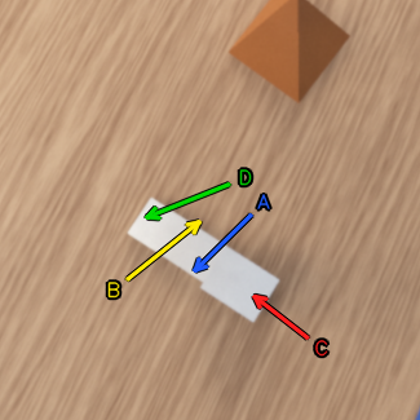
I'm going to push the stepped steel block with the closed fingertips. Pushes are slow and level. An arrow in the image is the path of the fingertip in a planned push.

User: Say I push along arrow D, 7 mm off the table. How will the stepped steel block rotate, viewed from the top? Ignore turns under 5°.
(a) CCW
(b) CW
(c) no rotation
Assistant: a
